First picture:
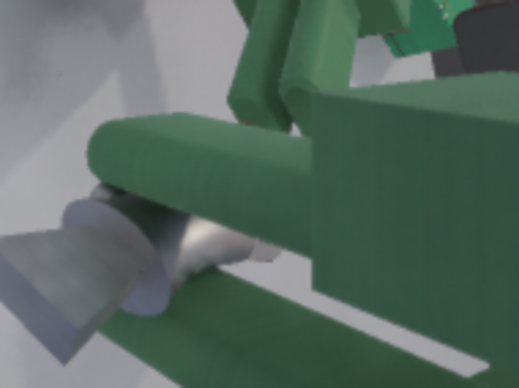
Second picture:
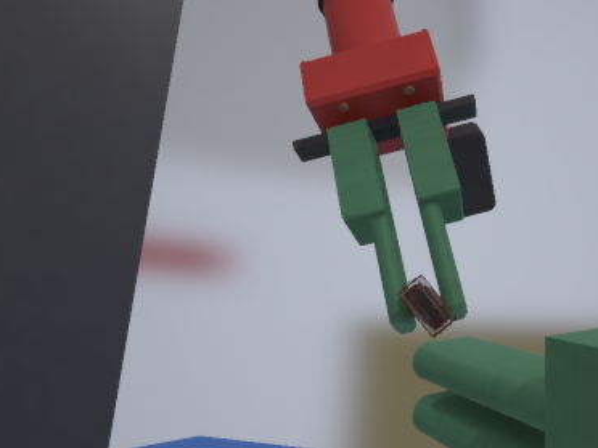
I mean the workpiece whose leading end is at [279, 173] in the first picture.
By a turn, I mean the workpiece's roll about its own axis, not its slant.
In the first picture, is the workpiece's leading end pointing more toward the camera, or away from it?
away
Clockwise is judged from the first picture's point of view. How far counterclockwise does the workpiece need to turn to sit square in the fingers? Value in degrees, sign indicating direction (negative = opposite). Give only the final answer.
26
